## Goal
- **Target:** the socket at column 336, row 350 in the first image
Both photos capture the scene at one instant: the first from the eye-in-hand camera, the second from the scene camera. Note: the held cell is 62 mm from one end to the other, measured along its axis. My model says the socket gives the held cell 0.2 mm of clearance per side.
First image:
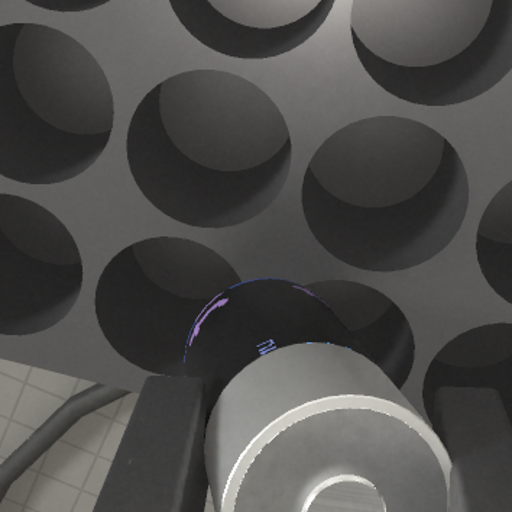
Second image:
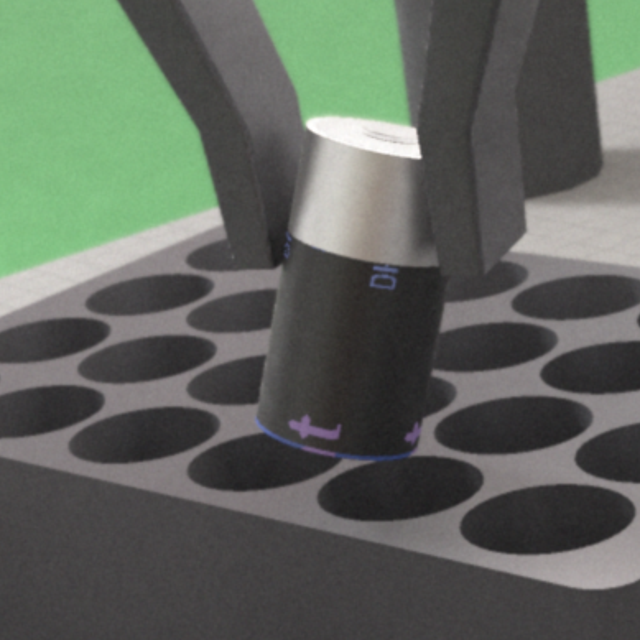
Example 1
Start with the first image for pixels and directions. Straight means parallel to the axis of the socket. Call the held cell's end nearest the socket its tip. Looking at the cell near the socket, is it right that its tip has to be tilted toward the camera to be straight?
Yes

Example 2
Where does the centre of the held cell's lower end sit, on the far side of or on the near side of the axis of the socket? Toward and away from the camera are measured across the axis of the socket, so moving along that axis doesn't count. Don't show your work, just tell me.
near side

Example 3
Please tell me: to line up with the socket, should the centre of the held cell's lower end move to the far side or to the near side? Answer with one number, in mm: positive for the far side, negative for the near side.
3.1

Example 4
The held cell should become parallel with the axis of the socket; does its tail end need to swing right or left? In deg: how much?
13° left

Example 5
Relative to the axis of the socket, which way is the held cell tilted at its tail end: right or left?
right

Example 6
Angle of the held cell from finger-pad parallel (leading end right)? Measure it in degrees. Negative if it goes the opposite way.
-13
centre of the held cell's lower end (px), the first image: (264, 356)
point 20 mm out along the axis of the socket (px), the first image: (338, 405)
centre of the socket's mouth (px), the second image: (400, 487)
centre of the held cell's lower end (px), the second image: (336, 434)
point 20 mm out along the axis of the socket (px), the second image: (387, 393)
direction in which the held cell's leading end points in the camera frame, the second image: [-0.17, 0.94, 0.28]
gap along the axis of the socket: 9.1 mm
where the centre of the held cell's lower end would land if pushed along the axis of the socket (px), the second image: (342, 476)
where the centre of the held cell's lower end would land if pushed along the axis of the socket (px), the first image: (267, 333)

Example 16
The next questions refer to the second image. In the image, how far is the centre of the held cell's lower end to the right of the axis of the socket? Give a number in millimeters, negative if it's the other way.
-11.1

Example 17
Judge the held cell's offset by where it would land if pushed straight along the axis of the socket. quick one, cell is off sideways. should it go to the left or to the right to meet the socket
to the right
